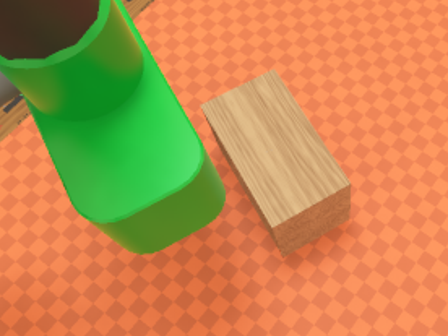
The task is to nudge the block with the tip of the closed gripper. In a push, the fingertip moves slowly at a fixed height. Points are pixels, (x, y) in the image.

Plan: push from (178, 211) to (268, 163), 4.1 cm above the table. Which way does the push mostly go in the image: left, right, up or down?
right

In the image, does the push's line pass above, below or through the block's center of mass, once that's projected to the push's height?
Through it

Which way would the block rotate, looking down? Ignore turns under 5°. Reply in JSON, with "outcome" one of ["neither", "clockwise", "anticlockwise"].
{"outcome": "neither"}
